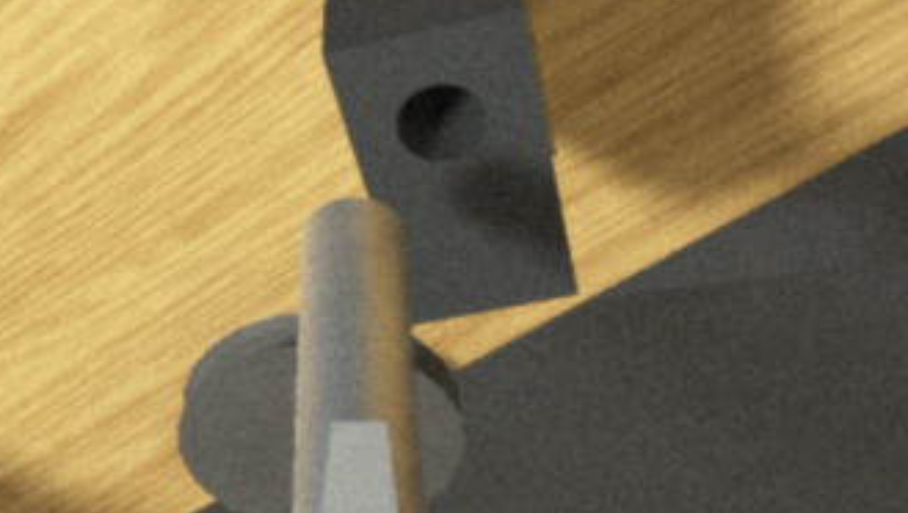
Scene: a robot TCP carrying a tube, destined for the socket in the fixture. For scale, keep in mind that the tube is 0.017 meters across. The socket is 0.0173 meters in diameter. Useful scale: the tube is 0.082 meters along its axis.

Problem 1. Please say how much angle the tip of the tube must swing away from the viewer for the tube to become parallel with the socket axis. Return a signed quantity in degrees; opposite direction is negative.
-1

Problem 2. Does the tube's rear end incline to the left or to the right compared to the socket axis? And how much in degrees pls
1 degree right

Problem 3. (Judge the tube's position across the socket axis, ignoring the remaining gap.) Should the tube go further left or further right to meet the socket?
right

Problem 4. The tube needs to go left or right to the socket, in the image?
Right

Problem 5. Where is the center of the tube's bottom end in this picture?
(353, 238)

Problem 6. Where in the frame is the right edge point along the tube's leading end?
(405, 235)

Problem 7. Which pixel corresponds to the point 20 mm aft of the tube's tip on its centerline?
(355, 320)

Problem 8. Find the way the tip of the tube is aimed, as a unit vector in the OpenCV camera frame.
[-0.01, -0.65, 0.76]

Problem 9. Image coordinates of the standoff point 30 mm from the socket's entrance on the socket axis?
(451, 226)

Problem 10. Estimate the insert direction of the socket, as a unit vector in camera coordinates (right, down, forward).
[0.01, -0.66, 0.75]

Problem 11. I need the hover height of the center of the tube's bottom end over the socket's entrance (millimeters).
33

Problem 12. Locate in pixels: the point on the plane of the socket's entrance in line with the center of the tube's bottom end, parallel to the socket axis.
(354, 124)

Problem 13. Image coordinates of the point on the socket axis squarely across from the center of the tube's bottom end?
(451, 237)
